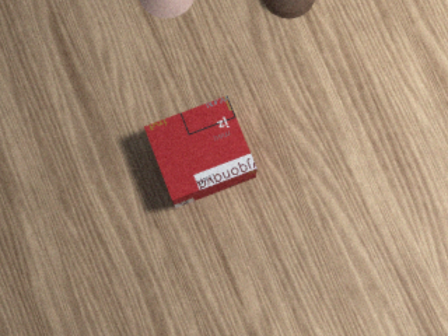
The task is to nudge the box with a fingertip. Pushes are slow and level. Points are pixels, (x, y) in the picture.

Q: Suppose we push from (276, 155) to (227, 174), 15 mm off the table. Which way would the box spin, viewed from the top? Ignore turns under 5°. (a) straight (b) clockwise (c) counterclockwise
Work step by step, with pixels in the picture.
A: In the picture, it goes mostly left.
The center of mass is at (201, 152).
The push's line passes below the center of mass.
Pushing left, below the center of mass, turns it clockwise.
Answer: b
